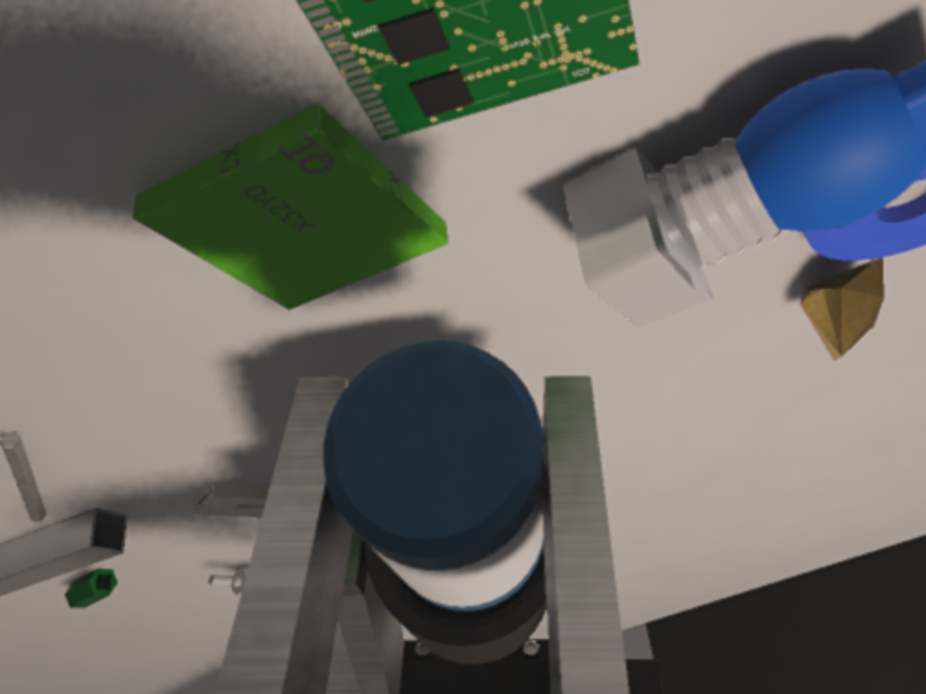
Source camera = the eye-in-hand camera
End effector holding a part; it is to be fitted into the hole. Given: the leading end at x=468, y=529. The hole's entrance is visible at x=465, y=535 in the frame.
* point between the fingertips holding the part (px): x=449, y=416
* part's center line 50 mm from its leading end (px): x=440, y=460
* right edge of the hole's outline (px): x=542, y=535
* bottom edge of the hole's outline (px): x=463, y=619
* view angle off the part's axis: 12.5 deg
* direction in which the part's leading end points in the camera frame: [0.04, 0.50, 0.87]

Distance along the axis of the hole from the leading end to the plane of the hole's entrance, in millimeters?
Unclear when looking along the axis: about 14 to 34 mm. A side view would help.
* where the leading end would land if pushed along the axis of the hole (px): x=471, y=545

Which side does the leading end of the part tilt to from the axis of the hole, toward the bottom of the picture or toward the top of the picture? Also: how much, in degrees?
0.0 deg

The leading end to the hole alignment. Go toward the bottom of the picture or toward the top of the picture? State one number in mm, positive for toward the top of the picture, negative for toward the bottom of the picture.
2.2

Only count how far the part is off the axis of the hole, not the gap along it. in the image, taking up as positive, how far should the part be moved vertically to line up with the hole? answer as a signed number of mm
+2.2 mm

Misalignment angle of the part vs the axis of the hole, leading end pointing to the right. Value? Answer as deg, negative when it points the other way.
2.7
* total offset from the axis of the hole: 2.6 mm
